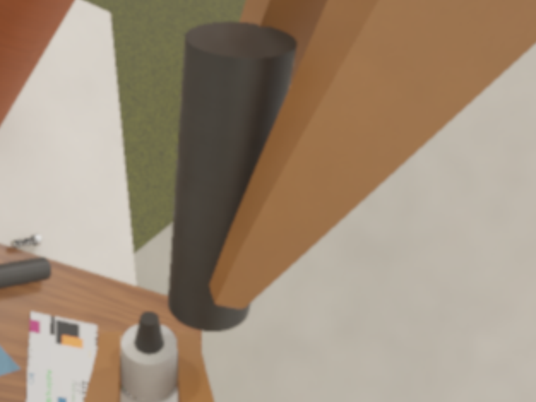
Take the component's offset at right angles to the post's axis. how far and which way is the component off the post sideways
12.3 mm right

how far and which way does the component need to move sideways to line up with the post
12.3 mm left

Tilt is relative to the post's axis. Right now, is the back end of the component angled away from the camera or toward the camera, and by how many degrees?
Away from the camera, 6 degrees

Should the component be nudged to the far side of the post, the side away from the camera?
No

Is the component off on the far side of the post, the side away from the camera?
Yes

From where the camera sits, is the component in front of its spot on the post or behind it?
behind
